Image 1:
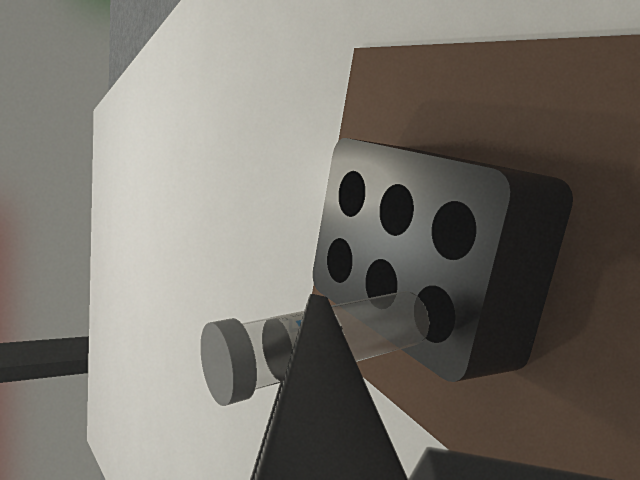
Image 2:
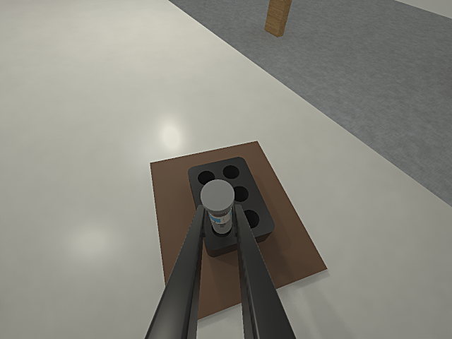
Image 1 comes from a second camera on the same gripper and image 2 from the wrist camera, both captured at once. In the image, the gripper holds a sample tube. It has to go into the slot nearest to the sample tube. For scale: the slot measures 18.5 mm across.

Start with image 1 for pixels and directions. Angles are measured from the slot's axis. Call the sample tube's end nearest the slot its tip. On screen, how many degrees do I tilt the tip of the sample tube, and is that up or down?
6°, down
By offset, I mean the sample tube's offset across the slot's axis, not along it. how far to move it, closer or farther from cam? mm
farther, 0.7 mm
